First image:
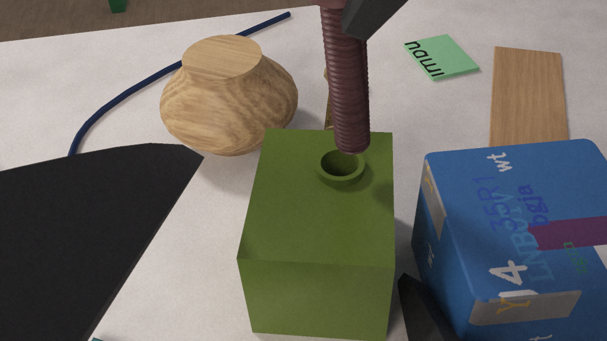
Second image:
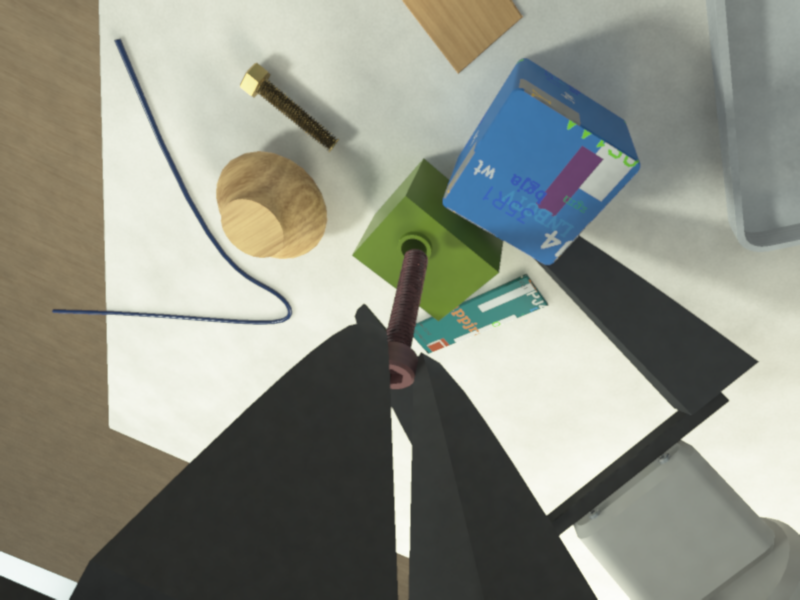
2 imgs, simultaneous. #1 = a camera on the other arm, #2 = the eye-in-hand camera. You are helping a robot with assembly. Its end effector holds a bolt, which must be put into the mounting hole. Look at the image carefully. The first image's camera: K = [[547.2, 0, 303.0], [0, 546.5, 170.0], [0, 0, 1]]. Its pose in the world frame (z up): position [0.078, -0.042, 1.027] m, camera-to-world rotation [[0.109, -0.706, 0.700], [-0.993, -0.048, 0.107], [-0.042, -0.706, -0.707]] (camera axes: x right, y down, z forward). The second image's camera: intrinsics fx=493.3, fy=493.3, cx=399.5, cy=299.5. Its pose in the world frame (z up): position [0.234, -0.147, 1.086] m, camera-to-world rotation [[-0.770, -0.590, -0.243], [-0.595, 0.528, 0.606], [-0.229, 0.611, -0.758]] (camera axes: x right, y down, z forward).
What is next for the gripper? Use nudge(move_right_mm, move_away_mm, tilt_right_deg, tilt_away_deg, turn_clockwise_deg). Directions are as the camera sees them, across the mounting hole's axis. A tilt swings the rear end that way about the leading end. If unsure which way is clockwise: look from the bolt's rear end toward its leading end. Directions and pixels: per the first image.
nudge(-3.6, 0.9, 4, 7, 0)
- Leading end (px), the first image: (352, 142)
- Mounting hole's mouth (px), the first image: (339, 162)
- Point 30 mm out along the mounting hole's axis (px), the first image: (340, 77)
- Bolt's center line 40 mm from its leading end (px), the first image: (343, 24)
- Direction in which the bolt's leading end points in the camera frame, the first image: [0.12, 0.61, 0.78]
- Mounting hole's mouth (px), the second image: (413, 250)
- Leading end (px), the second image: (416, 258)
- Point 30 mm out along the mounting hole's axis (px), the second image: (397, 293)
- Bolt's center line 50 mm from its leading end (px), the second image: (395, 356)
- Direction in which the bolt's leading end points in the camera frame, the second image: [0.16, -0.72, 0.68]
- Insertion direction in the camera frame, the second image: [0.23, -0.61, 0.76]
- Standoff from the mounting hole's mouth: 9.0 mm
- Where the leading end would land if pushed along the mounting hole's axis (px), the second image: (420, 246)
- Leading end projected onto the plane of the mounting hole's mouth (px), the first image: (352, 165)

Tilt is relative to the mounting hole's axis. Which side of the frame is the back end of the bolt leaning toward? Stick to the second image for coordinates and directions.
Right

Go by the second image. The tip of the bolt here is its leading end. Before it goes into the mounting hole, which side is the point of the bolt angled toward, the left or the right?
It's angled toward the left.
